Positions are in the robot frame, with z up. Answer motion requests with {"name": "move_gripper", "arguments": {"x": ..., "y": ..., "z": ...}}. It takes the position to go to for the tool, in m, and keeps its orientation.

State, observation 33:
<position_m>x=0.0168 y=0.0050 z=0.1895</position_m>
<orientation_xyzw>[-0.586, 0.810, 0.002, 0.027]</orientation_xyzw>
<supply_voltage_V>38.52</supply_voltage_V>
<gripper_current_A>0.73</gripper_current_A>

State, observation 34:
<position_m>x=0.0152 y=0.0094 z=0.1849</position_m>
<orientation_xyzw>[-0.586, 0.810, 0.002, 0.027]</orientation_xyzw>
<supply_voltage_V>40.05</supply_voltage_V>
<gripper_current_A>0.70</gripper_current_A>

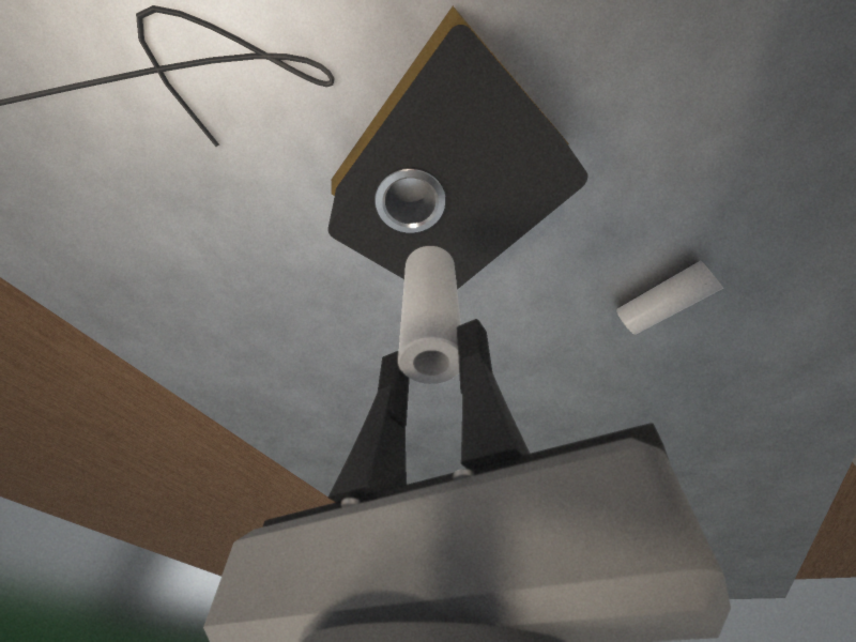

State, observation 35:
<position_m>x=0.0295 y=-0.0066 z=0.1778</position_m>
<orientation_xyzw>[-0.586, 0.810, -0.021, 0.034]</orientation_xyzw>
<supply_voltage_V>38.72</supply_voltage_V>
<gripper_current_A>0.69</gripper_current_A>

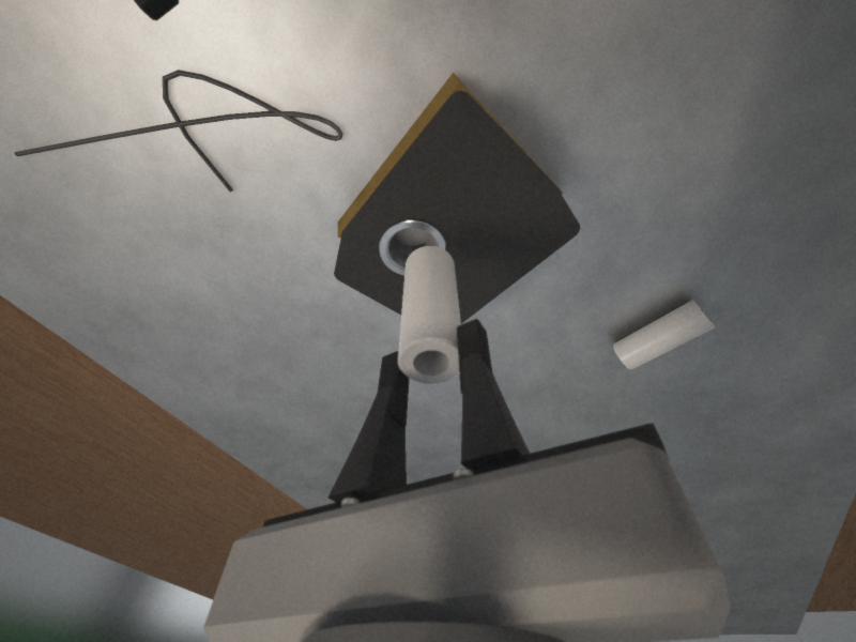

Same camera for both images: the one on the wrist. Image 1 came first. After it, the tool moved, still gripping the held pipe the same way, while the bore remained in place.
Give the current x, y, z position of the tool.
x=0.0295 y=-0.0066 z=0.1778
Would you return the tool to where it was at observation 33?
{"name": "move_gripper", "arguments": {"x": 0.0168, "y": 0.0050, "z": 0.1895}}
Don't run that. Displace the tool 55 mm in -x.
{"name": "move_gripper", "arguments": {"x": -0.0255, "y": -0.0066, "z": 0.1778}}
